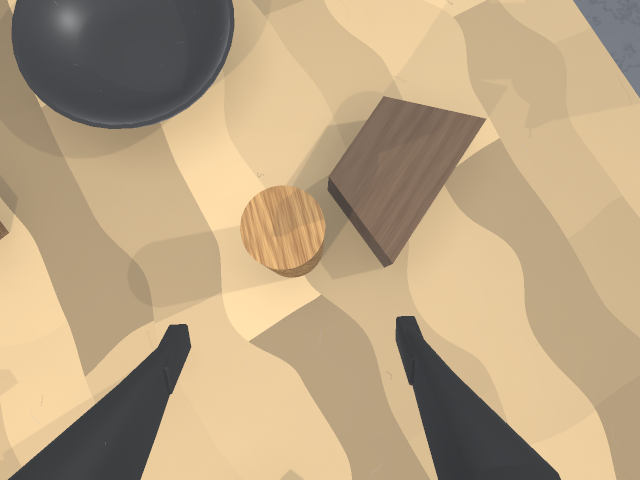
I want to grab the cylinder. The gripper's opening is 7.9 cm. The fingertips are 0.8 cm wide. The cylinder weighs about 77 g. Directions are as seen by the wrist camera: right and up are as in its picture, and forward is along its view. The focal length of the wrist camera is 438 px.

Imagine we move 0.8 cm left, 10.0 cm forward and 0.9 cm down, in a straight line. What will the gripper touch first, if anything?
Nothing

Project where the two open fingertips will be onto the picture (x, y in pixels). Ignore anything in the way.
(225, 314) and (354, 309)

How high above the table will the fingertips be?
3.5 cm

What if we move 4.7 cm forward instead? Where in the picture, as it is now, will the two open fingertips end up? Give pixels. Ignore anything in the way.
(218, 314) and (379, 309)

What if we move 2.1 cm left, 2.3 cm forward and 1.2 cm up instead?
(156, 295) and (337, 289)

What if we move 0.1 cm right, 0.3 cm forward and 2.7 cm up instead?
(194, 264) and (396, 256)

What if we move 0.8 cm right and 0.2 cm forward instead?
(212, 335) and (415, 327)

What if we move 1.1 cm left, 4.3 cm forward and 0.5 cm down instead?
(194, 327) and (358, 321)

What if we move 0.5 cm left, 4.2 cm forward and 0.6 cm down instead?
(205, 328) and (369, 322)

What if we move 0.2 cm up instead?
(189, 330) and (395, 322)

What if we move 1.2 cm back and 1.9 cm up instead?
(180, 291) and (401, 283)
